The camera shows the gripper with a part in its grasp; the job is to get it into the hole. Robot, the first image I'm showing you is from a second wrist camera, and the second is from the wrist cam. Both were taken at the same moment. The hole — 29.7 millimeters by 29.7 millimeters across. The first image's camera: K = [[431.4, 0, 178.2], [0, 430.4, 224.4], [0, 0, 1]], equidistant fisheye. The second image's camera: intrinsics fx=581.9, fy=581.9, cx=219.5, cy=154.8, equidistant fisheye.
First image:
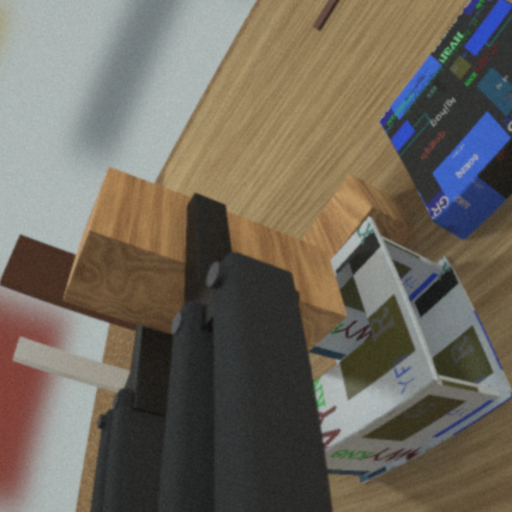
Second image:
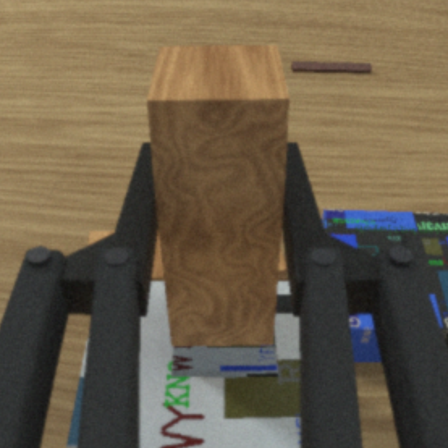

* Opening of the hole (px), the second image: (224, 336)
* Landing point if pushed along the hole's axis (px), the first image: (326, 313)
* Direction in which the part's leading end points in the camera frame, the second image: [0.01, 0.84, 0.54]
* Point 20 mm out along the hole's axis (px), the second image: (225, 289)
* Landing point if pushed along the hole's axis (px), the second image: (221, 323)
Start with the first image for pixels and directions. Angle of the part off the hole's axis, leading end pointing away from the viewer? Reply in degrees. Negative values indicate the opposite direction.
0
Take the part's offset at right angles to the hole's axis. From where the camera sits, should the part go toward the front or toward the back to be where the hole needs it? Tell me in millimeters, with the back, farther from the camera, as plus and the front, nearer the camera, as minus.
-4.3 mm
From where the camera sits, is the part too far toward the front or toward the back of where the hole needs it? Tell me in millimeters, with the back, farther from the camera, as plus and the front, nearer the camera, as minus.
+4.3 mm
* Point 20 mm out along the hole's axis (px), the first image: (281, 308)
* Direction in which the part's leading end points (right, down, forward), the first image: [0.91, 0.33, 0.23]
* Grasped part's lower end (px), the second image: (221, 308)
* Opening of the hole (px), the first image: (330, 323)
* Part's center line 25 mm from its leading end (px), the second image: (221, 245)
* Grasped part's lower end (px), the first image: (310, 308)
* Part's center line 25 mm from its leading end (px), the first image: (245, 287)
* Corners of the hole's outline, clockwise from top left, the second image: (176, 299), (272, 299), (278, 376), (171, 376)
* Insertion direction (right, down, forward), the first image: [0.91, 0.34, 0.24]
